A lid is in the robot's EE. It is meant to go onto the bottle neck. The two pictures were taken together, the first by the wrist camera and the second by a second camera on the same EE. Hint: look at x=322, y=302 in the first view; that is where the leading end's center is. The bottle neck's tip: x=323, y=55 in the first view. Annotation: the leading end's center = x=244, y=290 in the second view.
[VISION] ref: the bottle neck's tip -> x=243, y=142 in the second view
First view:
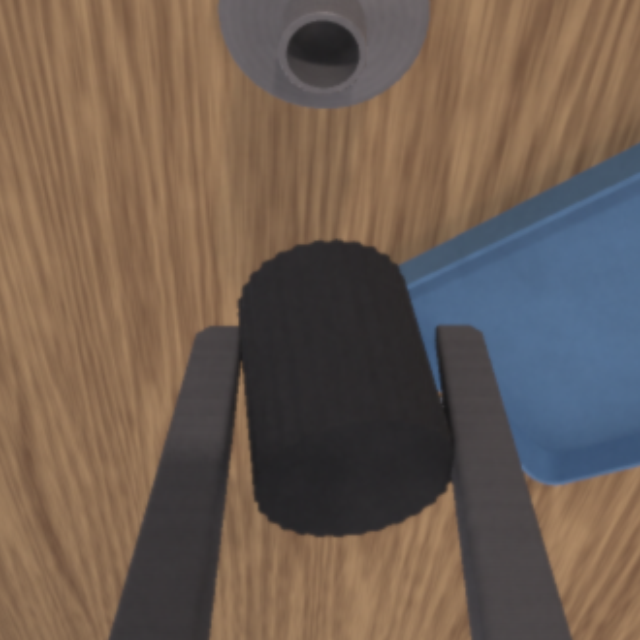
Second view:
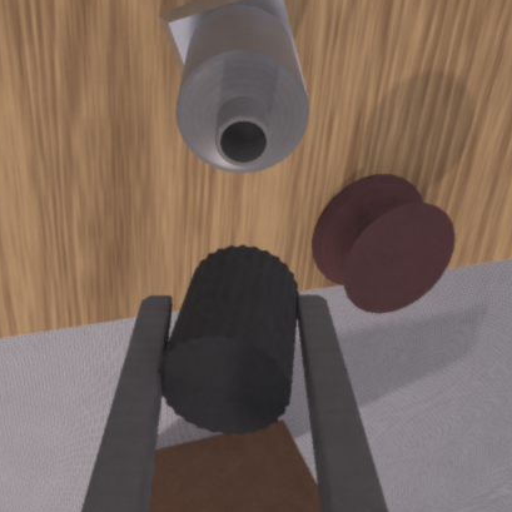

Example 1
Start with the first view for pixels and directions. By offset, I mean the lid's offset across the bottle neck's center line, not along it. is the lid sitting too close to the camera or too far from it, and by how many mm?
too far from the camera, 2.6 mm
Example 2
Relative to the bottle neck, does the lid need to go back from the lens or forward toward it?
Forward toward the lens, 2.6 mm.
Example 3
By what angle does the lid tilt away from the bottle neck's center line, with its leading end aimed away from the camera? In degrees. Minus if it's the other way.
-5
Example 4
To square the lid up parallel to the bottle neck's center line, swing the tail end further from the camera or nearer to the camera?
nearer
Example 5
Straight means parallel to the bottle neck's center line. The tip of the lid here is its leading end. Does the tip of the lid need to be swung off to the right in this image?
Yes.
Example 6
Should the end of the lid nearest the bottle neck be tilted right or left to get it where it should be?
right
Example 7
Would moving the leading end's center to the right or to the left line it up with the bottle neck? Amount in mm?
1.2 mm left
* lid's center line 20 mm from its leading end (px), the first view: x=342, y=406
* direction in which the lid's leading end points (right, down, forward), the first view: [-0.16, -0.64, 0.75]
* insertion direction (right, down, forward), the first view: [-0.02, -0.57, 0.82]
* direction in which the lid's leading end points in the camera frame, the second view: [0.13, -0.48, 0.87]
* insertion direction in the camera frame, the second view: [-0.02, -0.57, 0.82]
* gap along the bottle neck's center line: 84.7 mm
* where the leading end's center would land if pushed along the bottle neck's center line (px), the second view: x=240, y=135
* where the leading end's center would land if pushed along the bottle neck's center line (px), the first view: x=327, y=65
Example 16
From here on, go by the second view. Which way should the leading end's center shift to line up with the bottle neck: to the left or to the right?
right
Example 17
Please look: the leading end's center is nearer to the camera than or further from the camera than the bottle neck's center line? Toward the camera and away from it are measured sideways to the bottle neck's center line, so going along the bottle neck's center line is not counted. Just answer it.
nearer
